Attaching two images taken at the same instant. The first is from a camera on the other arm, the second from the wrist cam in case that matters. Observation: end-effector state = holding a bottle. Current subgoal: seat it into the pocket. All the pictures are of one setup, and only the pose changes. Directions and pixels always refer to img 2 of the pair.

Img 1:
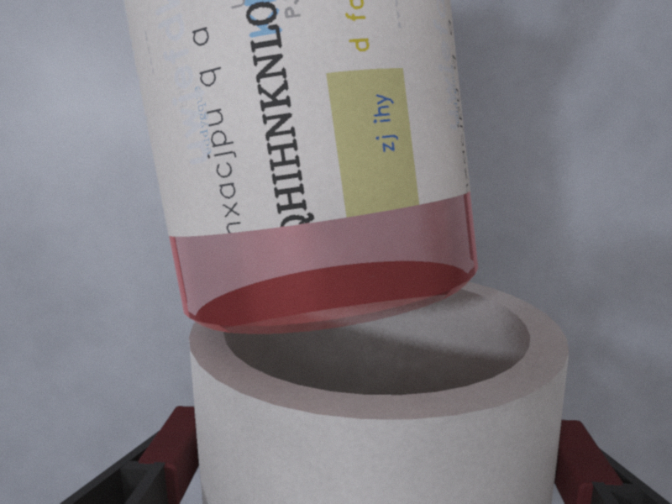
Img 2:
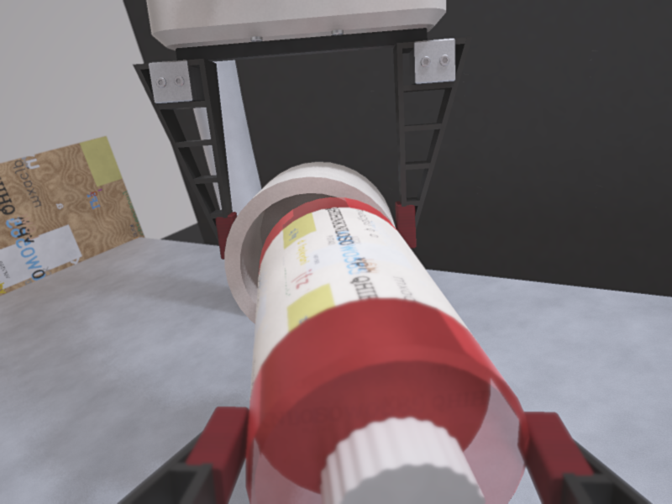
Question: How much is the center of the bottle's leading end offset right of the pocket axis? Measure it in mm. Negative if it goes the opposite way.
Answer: 8.4
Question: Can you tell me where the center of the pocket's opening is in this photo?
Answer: x=313, y=266
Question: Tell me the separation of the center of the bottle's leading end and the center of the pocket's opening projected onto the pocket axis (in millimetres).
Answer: 7.4 mm

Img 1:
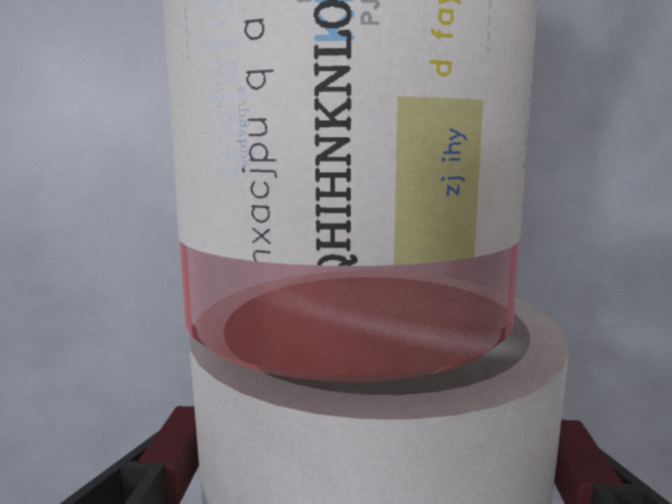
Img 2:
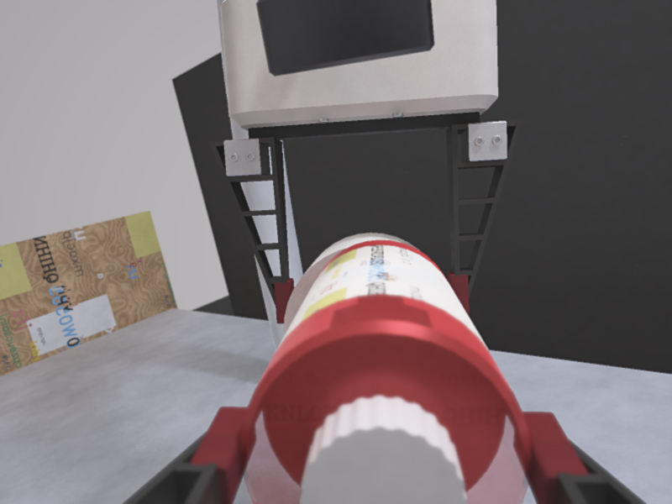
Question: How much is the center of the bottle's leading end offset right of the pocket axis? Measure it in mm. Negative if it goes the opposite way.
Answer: 4.2
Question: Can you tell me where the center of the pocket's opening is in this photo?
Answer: x=370, y=331
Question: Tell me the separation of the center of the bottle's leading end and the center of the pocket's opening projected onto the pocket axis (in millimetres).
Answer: 5.4 mm
